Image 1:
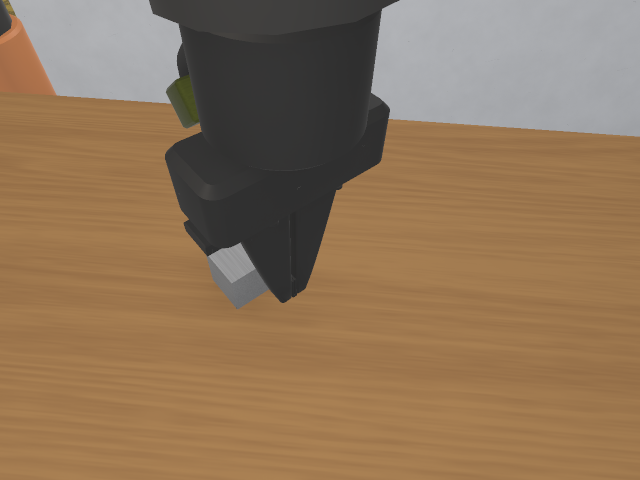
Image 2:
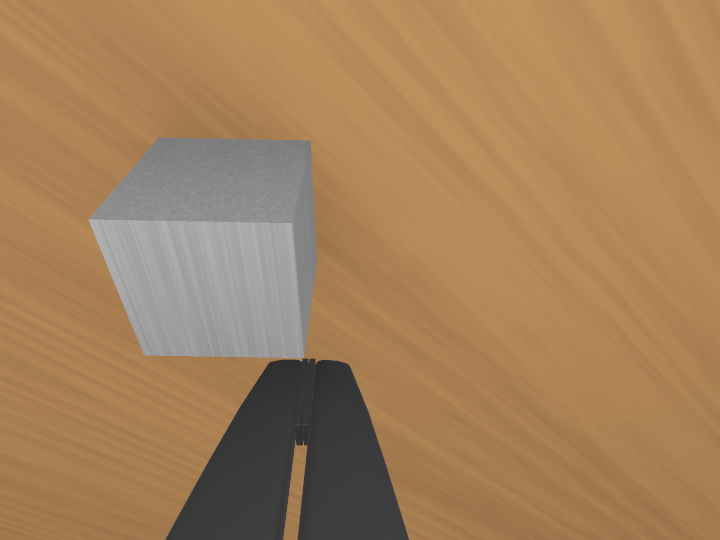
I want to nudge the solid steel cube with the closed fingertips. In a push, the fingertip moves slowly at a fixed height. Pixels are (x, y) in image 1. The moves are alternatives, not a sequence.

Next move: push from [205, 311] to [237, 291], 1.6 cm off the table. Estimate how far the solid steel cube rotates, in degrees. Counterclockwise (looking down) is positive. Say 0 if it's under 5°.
32

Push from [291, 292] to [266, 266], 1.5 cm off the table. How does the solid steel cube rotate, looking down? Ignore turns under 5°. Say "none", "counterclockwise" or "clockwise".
counterclockwise

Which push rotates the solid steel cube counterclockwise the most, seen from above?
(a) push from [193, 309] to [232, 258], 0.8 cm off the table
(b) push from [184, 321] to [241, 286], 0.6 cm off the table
(b)

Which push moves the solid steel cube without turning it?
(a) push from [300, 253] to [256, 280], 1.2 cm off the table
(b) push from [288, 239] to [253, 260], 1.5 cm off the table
(b)

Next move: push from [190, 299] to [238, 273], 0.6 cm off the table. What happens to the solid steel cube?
It slides, and turns clockwise by about 35° (seen from above).

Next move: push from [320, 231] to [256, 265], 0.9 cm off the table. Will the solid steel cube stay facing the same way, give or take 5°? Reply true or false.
true
